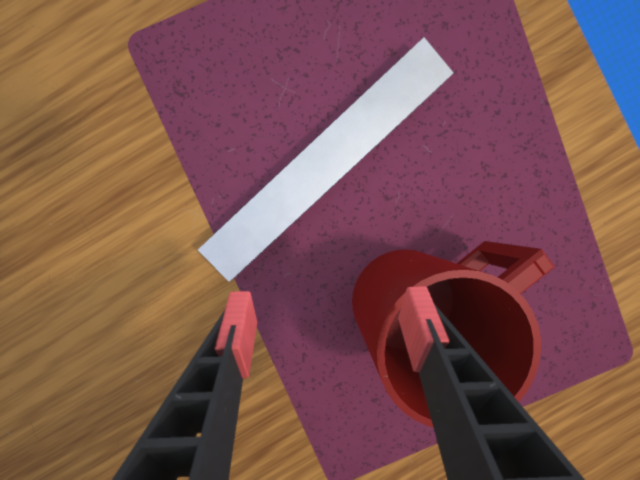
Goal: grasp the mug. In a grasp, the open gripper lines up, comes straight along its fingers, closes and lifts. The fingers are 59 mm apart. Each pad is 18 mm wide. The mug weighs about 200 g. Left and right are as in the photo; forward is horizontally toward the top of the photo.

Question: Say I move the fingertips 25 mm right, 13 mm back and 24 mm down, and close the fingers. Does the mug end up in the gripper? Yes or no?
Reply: Yes
